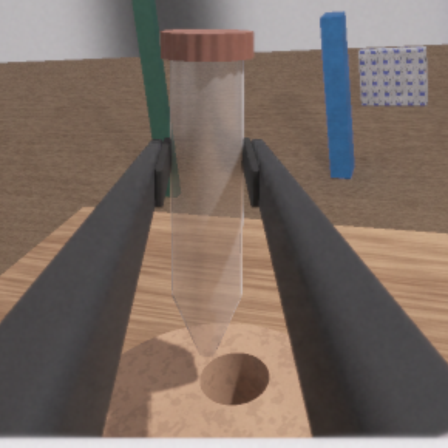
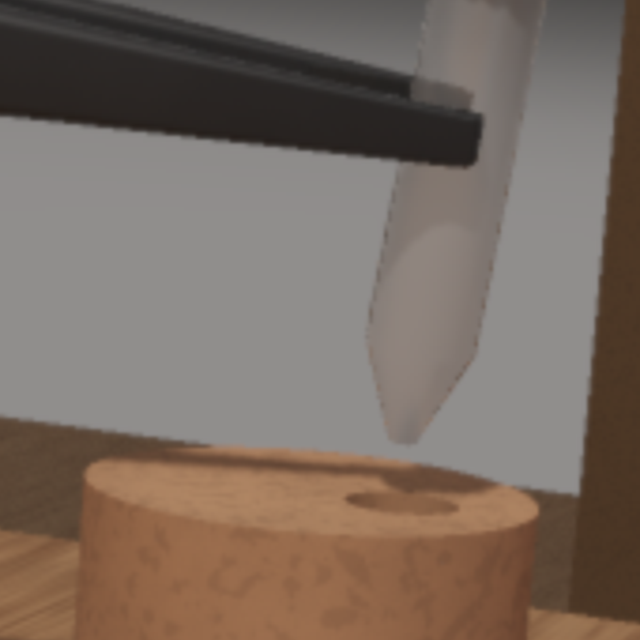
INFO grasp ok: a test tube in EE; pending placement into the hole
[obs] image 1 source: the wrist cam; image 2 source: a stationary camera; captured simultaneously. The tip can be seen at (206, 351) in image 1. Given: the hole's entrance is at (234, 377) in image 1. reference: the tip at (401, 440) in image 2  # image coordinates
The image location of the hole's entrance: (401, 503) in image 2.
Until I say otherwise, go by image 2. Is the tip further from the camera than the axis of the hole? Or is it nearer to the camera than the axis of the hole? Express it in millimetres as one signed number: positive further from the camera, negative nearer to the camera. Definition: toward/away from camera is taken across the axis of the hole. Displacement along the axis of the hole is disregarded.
7.2

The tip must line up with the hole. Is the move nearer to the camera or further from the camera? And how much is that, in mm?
nearer, 7.2 mm

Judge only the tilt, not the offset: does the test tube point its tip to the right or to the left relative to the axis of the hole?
left

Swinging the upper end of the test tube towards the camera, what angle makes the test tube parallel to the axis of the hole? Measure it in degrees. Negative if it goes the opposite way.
-6

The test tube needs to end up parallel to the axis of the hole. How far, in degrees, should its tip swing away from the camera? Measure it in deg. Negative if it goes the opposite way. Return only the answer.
-6

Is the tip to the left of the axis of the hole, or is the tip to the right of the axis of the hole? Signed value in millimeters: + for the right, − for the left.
-1.1

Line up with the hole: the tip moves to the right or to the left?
right
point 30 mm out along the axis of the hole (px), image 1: (223, 291)
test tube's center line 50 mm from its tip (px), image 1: (206, 191)
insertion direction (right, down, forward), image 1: [0.11, 0.97, 0.23]
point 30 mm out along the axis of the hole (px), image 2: (415, 344)
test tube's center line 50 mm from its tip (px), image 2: (451, 184)
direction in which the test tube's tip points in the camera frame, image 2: [-0.19, 0.95, 0.25]
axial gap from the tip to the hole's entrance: 10.6 mm
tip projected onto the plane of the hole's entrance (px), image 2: (396, 495)
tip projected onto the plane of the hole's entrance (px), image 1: (210, 381)
